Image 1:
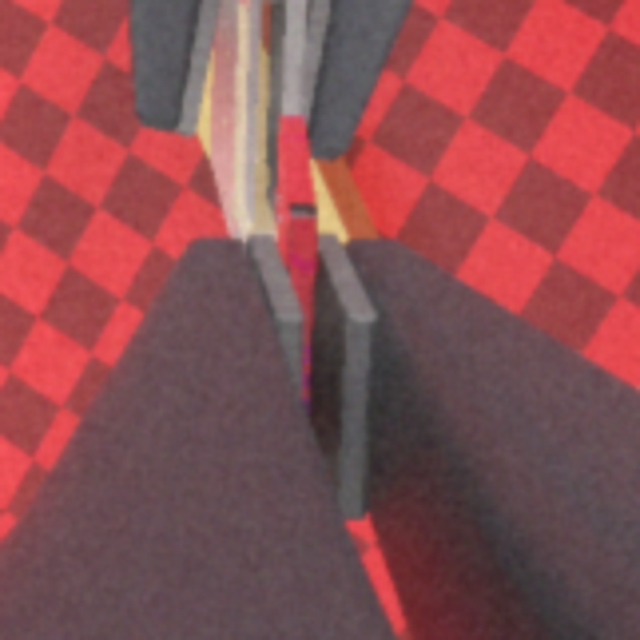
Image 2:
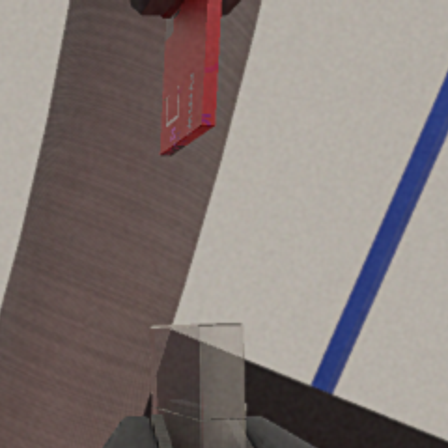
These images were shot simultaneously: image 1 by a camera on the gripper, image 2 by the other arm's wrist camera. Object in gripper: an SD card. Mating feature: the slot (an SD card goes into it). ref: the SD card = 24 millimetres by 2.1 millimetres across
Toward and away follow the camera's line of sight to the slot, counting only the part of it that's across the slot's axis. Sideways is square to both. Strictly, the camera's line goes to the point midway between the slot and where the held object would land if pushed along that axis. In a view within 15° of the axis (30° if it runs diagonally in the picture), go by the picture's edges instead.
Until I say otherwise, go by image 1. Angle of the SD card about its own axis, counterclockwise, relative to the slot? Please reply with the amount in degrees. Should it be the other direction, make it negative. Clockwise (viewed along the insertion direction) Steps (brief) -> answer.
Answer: Across its leading end, its midline runs from [275, 244] to [298, 245]
Matched to the slot, that would run from [275, 244] to [298, 245]
So it's rolled about 0°
Answer: 0
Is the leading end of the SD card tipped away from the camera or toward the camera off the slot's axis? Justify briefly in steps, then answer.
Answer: Leading end at [286, 245]
10 mm back along its center line: [289, 278]
If it were straight, that would be at [298, 279]
The difference has a component of 3.5 px toward the camera
At about 11.09 px/mm, that's 3.5 / 11.09 = 0.3 mm
Its tail end leans asin(0.3 / 10) = 2° that way, so its leading end points away from the camera
Answer: away
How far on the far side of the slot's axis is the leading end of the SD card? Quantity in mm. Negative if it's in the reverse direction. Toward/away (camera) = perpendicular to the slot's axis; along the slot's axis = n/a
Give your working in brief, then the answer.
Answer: Image 1: leading end at [286, 245], slot at [269, 117]
Image 2: leading end at [185, 142], slot at [192, 324]
Let g be the gap along the axis, d the offset away from image 1's camera, and s the offset to the right in image 1
s ≈ -2.7 mm
In image 1 it looks 11.3 mm out along the axis: 0.25 g + 0.97 d + 0.02 s = 11.3
In image 2 it looks 29.1 mm out along the axis: 1.0 g = 29.1
Solving: g = 29.1 mm, d = 4.2 mm
Answer: +4.2
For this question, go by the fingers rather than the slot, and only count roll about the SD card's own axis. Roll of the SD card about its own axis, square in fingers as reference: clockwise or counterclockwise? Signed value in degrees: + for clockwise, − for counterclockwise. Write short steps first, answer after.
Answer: Across its leading end, its midline runs from [275, 244] to [298, 245]
Square in the fingers, that would run from [275, 244] to [298, 245]
So it's rolled about 0°
Answer: 0
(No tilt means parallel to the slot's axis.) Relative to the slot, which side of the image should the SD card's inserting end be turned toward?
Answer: Left
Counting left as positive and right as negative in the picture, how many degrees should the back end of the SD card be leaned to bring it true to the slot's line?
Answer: -4°
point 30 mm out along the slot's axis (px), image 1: [300, 195]
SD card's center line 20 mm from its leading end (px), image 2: [191, 13]
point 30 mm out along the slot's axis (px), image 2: [188, 129]
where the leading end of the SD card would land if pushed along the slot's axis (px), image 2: [189, 324]
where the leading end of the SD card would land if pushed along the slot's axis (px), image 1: [258, 162]
